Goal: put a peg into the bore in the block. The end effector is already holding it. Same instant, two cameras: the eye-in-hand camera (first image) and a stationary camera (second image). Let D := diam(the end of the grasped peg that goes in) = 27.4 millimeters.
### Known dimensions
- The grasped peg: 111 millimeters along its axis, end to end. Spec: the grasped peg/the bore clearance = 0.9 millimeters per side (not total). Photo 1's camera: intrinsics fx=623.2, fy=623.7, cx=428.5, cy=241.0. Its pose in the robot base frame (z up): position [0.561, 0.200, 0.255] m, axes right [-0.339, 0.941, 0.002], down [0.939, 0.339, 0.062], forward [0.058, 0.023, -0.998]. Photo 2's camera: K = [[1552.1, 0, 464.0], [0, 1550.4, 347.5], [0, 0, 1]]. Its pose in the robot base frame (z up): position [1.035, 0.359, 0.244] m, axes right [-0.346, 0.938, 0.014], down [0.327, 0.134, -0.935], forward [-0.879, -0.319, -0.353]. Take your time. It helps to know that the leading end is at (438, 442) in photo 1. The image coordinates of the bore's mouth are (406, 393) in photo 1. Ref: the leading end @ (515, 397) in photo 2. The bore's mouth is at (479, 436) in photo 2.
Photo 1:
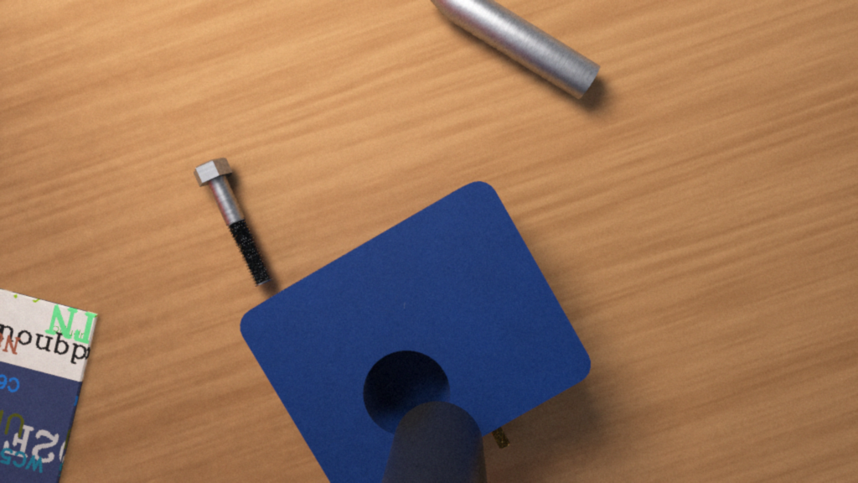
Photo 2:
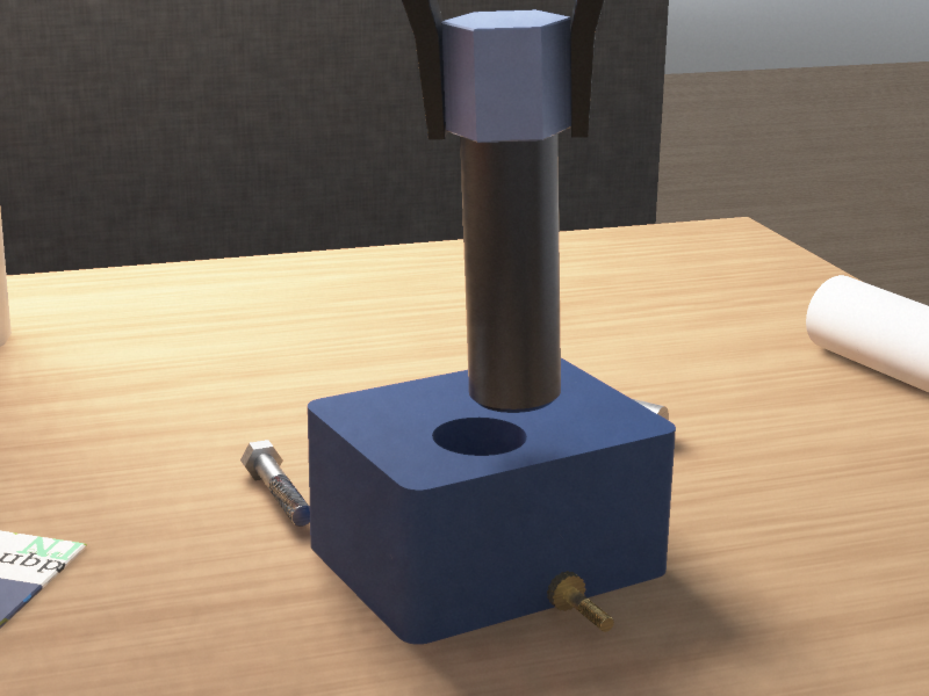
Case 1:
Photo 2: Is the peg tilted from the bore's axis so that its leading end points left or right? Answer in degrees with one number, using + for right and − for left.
+2.7

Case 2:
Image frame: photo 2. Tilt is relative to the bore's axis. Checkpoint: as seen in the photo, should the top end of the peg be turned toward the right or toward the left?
right

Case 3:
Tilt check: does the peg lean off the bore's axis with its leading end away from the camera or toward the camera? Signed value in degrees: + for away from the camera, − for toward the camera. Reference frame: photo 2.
-0.1

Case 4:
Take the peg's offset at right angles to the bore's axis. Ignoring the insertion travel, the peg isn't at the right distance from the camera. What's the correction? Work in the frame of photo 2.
Move it farther from the camera.

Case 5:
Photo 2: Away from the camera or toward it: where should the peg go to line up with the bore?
Away from it

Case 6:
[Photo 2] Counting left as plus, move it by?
10.5 mm
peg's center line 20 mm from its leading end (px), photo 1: (436, 470)
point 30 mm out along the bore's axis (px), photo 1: (403, 425)
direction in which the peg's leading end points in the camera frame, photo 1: [0.04, -0.06, 1.00]
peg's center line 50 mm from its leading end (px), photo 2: (511, 235)
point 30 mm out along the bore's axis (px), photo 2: (481, 344)
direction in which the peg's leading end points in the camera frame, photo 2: [0.03, 0.94, 0.35]
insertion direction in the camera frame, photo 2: [-0.01, 0.94, 0.35]
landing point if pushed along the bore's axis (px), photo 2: (513, 450)
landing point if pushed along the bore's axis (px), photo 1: (437, 423)

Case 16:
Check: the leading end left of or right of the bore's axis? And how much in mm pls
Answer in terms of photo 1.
right, 10.5 mm

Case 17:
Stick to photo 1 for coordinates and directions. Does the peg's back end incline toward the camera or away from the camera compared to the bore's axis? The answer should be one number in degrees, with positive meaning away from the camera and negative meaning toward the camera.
-0.1
